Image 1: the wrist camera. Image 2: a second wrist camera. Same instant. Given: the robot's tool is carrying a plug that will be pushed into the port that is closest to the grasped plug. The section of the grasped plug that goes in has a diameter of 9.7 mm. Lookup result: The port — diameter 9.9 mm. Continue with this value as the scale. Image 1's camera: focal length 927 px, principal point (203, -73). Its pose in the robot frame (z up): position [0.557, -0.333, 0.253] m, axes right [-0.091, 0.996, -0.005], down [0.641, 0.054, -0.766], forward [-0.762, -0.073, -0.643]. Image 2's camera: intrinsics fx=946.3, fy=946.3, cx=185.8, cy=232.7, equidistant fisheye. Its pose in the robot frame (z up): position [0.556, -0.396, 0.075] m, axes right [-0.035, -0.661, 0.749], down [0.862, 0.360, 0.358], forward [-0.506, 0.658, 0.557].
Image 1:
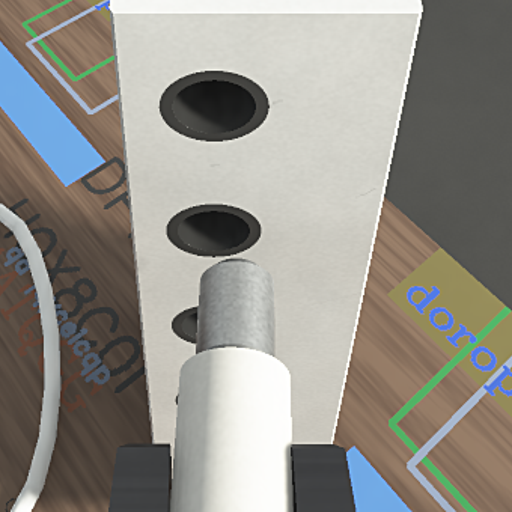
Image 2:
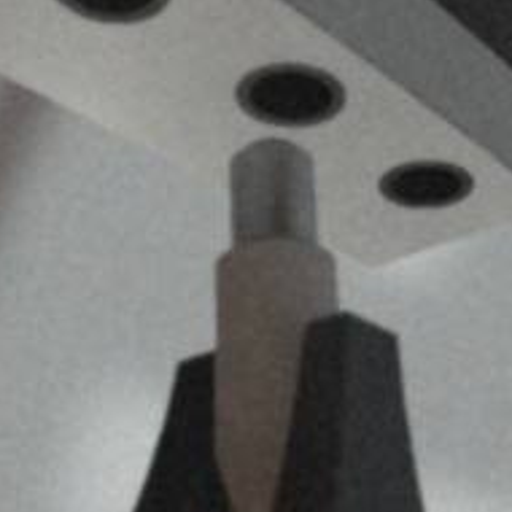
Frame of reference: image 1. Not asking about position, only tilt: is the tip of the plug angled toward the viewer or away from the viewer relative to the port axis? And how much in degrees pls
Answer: away, 4.3°
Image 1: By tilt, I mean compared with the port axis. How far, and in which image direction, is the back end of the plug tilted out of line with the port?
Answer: 2.5° to the left
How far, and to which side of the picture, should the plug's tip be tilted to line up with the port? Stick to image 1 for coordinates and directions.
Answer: 2.5° to the left
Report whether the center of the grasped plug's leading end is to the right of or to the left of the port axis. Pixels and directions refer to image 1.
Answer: right
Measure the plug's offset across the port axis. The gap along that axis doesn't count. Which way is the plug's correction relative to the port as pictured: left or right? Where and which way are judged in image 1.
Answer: Left
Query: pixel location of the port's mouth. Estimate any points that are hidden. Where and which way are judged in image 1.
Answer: (213, 231)
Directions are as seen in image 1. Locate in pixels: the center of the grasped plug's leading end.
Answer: (237, 273)
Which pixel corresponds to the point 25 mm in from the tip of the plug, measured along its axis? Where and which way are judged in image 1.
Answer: (232, 475)
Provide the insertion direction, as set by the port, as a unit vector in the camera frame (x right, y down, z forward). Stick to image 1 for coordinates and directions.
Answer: [0.01, -0.64, 0.77]
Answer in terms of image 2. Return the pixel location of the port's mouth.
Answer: (290, 96)
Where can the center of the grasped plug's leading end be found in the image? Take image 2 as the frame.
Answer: (270, 153)
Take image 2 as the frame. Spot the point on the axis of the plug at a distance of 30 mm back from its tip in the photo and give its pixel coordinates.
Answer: (280, 408)
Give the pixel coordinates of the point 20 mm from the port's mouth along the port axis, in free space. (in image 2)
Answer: (283, 251)
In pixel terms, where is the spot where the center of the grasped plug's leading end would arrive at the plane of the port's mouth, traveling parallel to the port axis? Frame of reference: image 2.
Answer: (273, 107)
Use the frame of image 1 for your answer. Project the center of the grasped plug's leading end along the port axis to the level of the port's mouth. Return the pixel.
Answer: (236, 230)
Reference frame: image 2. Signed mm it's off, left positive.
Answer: 2.0 mm
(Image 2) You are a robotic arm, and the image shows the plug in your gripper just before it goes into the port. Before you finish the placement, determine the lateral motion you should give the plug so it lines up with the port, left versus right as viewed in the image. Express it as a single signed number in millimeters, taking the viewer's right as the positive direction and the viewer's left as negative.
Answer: +2.0 mm
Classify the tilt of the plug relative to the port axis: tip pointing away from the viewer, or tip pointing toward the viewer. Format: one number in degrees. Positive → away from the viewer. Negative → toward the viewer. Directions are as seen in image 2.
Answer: -1.2
